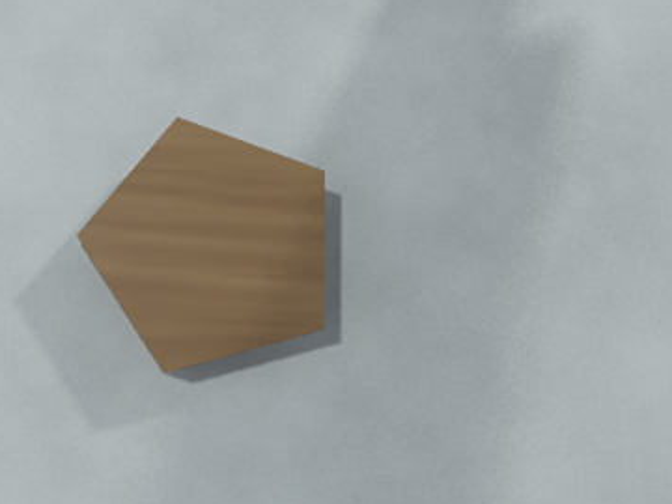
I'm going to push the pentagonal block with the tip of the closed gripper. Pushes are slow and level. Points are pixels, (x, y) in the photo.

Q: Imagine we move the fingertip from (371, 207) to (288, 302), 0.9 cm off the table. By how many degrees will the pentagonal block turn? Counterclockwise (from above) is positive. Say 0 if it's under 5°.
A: -26
